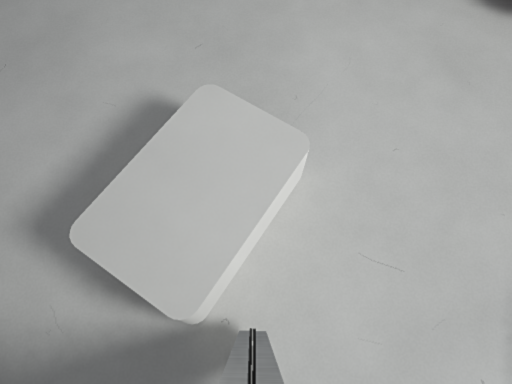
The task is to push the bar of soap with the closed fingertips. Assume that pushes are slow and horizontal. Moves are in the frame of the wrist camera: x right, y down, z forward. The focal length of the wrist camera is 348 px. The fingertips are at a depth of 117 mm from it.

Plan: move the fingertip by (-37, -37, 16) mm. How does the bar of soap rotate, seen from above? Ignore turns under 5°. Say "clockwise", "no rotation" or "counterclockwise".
clockwise

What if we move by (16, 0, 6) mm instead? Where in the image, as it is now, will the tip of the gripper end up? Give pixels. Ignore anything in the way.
(296, 335)

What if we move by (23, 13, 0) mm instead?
(321, 381)

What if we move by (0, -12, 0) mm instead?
(251, 306)
